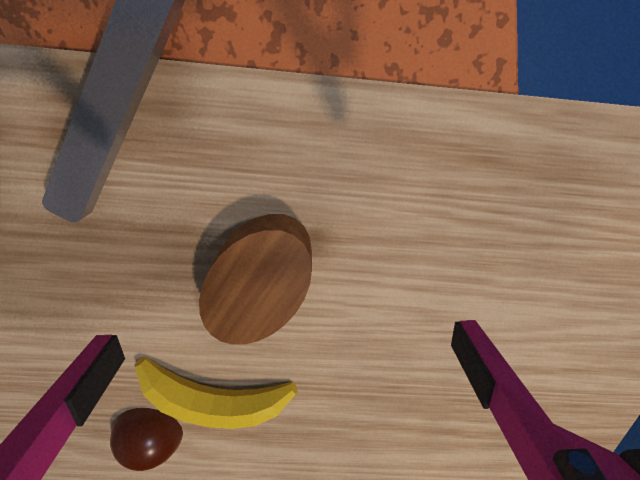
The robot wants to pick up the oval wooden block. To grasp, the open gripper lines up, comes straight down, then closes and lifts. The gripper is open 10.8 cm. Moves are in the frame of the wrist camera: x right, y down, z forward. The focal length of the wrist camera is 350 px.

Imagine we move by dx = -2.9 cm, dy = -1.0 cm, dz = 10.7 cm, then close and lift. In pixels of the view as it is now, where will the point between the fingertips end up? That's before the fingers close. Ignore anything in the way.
[257, 275]

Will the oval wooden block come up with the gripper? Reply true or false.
true

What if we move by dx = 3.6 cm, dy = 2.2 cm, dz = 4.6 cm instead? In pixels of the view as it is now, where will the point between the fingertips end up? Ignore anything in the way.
[375, 358]

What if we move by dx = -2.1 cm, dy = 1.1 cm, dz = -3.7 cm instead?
[179, 437]

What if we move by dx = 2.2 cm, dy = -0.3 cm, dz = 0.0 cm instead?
[354, 330]

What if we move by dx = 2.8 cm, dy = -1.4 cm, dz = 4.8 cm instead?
[356, 281]

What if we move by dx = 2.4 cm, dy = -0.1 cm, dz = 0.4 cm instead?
[360, 334]

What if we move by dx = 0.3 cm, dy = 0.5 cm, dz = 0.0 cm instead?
[298, 356]

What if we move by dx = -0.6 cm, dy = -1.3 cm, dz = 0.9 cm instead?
[273, 295]
